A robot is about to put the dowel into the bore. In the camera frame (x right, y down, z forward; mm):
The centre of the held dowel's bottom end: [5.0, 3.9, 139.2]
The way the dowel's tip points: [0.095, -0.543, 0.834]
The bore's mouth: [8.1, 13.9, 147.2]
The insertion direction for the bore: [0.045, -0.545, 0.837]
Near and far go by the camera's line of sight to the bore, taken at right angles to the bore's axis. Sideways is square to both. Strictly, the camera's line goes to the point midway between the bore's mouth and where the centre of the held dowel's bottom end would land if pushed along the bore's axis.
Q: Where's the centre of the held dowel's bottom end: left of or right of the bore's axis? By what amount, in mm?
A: 3 mm left

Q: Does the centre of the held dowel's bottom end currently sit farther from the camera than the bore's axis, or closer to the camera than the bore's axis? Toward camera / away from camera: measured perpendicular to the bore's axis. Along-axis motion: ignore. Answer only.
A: Closer

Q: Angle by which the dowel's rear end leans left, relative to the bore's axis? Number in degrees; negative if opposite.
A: 3
